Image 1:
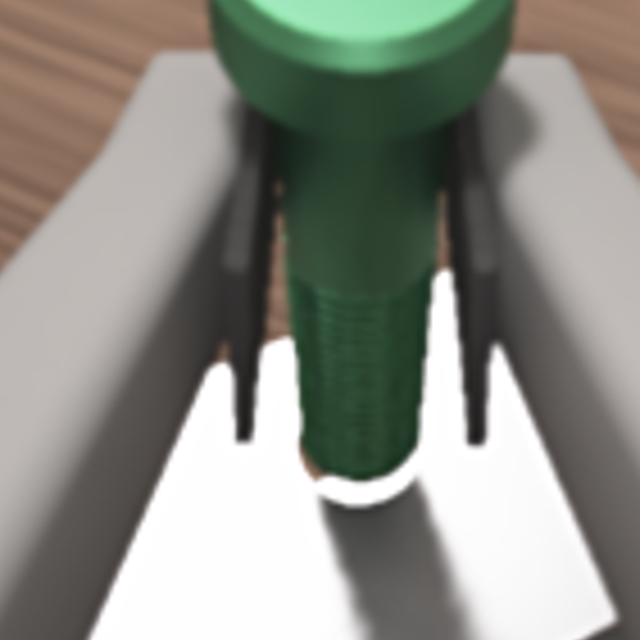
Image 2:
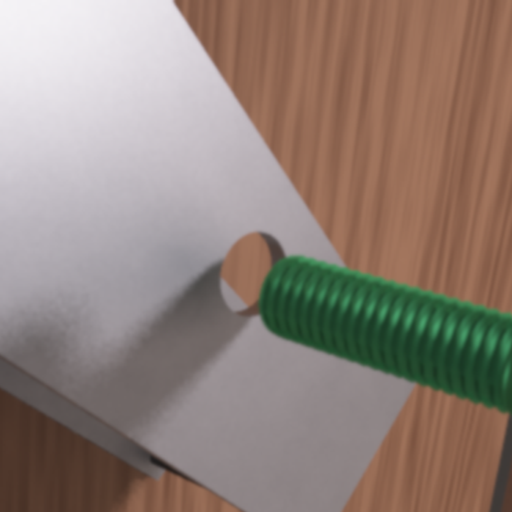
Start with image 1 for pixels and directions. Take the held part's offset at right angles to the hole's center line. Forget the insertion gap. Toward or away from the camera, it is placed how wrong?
Too much toward the camera
